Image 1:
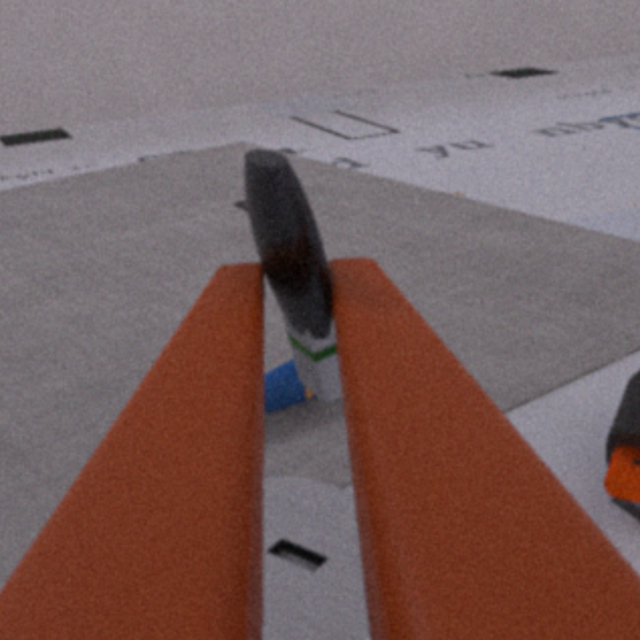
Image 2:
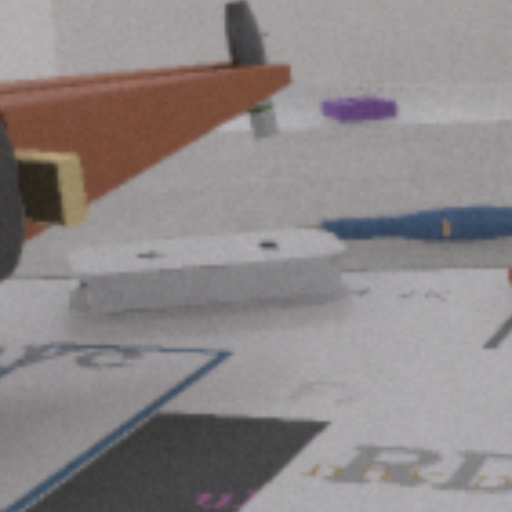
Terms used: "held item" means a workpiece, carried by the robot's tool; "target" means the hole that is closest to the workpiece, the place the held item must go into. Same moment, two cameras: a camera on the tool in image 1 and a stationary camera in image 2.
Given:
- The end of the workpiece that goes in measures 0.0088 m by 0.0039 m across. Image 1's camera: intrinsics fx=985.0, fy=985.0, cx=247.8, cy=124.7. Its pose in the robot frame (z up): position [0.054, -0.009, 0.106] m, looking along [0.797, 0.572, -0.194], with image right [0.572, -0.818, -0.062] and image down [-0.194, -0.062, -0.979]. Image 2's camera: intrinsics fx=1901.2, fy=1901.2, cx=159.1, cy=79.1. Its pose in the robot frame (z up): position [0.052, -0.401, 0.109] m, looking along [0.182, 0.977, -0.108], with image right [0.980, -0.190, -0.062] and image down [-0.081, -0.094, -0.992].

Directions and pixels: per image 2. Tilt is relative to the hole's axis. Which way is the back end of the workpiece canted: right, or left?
It's canted left.
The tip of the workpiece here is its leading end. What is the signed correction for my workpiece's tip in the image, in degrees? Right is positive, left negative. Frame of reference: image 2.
-10°
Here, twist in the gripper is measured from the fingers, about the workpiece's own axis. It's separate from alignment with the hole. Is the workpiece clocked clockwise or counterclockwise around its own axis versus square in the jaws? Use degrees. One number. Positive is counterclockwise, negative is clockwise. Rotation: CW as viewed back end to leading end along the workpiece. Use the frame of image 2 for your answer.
+25
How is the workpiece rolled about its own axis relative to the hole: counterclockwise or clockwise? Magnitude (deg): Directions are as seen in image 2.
Clockwise, 28 degrees
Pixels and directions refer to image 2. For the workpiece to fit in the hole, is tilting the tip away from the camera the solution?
Yes
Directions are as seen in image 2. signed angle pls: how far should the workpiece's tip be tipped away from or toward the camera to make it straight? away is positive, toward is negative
+5°
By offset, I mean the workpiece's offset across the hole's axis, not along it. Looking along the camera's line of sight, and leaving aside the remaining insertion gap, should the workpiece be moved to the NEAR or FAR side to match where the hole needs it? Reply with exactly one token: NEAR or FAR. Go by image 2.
FAR
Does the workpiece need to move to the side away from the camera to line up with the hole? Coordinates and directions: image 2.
Yes
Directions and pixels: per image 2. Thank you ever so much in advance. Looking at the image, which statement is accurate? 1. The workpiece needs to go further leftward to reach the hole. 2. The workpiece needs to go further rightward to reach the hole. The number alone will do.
1
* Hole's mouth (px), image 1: (297, 554)
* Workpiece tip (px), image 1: (323, 386)
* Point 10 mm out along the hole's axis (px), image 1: (294, 495)
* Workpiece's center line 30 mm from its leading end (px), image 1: (274, 192)
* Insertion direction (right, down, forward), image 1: [0.06, 0.98, 0.19]
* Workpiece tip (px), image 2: (267, 136)
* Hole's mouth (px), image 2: (268, 245)
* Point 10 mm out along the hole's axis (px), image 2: (265, 207)
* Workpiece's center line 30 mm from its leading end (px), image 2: (240, 20)
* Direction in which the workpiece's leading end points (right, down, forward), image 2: [0.23, 0.97, 0.02]
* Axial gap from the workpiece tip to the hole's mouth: 29.0 mm
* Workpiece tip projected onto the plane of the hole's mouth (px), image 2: (273, 249)
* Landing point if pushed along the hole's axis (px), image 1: (333, 568)
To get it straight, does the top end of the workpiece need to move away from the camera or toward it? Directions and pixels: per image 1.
Away
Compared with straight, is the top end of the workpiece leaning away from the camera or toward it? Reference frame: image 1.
Toward
